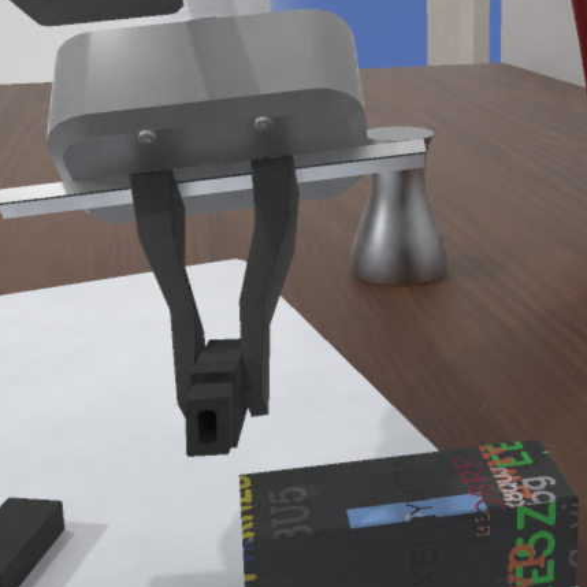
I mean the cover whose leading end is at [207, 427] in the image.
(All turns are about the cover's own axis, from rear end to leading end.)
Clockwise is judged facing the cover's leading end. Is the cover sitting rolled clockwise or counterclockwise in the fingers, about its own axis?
clockwise
